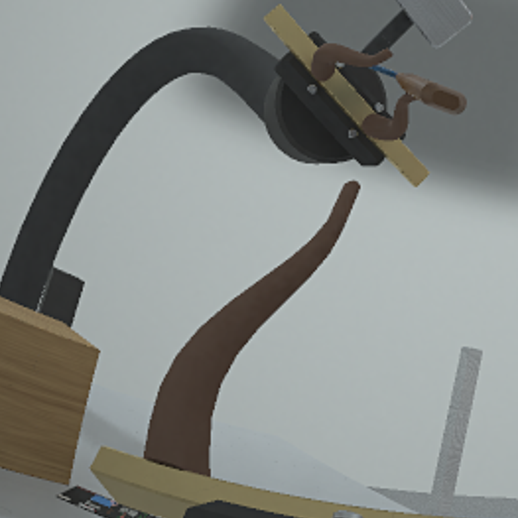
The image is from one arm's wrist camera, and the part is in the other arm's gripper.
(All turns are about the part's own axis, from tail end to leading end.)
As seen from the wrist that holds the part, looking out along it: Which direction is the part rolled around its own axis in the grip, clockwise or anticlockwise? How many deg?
clockwise, 27 degrees
